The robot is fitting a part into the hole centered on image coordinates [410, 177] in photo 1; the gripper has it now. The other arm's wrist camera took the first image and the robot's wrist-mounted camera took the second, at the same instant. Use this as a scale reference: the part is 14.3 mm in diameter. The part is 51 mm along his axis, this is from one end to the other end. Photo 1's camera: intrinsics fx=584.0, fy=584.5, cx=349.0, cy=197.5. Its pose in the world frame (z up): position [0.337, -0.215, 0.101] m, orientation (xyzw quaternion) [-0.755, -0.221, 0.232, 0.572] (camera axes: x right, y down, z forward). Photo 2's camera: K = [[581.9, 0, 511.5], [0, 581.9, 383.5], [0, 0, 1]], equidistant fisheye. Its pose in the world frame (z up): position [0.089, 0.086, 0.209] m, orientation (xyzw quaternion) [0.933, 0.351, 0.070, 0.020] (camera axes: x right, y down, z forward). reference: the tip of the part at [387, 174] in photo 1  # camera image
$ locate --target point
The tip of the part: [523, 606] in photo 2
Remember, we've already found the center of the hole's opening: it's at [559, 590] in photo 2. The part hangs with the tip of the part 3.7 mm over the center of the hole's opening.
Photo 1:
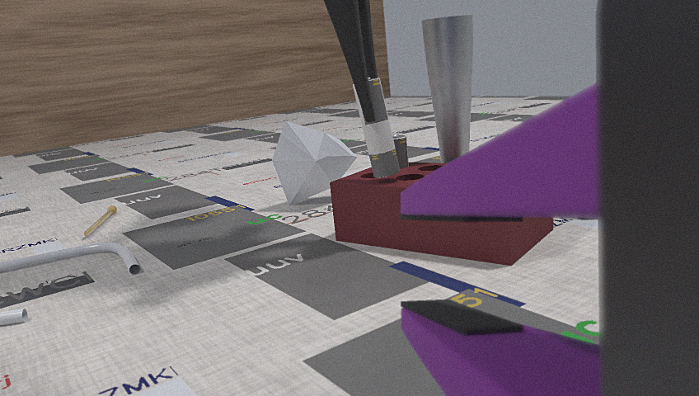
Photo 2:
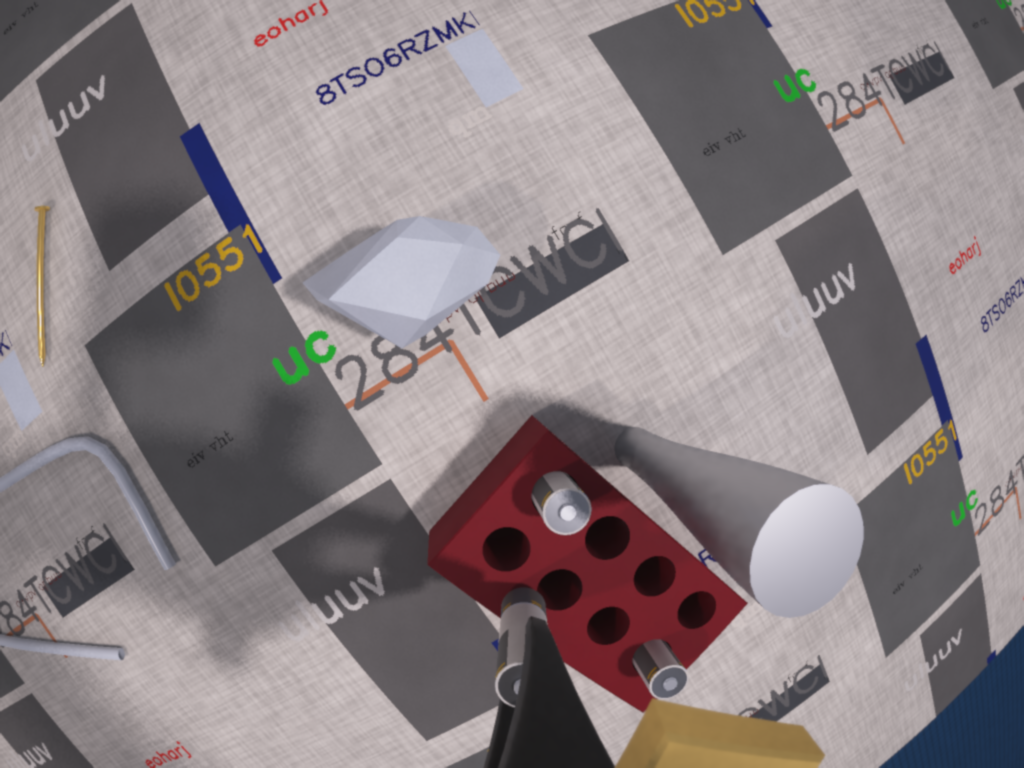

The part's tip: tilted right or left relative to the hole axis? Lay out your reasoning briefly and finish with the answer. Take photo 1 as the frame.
Tip at [387, 174]
20 mm back along its center line: [378, 137]
If it were straight, that would be at [384, 136]
The difference has a component of 5.3 px left
At about 1.92 px/mm, that's 5.3 / 1.92 = 2.8 mm
Its rear end leans asin(2.8 / 20) = 8° that way, so its tip points right
Final answer: right

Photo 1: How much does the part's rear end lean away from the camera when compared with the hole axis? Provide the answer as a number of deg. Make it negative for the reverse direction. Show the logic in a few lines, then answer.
If it were straight, the part would be seen about 78° from end-on
It's seen about 80° from end-on
Its rear end leans 80 - 78 = 2° away from the camera, so its tip points towards the camera
Final answer: 2

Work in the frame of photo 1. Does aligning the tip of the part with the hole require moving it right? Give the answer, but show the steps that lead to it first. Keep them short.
Tip at [387, 174], hole at [410, 177]
Gap along the axis ≈ 3.7 mm
Pushed straight in, it lands at [387, 181]
Its miss has a component of 22.4 px left
Scale that way ≈ 1.88 px/mm
Offset = 22.4 / 1.88 = 11.9 mm
Final answer: yes

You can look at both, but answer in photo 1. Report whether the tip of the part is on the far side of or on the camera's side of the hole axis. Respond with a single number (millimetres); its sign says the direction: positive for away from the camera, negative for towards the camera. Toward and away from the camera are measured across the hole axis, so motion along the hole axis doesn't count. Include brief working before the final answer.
Photo 1: tip at [387, 174], hole at [410, 177]
Photo 2: tip at [523, 606], hole at [559, 590]
Let g be the gap along the axis, d the offset away from photo 1's camera, and s the offset to the right in photo 1
s ≈ -12.0 mm
In photo 1 it looks 2.4 mm out along the axis: 0.98 g + 0.21 d = 2.4
In photo 2 it looks 0.2 mm out along the axis: 0.46 g - 0.75 d + 0.47 s = 0.2
Solving: g = 3.6 mm, d = -5.6 mm
Final answer: -5.6
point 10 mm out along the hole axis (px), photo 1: [408, 158]
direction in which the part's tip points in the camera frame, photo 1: [0.23, 0.95, 0.19]
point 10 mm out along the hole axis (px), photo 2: [565, 603]
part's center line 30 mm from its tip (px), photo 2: [523, 649]
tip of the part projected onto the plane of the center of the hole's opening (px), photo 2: [522, 602]

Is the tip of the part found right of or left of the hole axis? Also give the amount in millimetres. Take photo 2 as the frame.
left, 13.1 mm

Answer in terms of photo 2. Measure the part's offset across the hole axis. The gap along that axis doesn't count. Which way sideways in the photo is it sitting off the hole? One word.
left
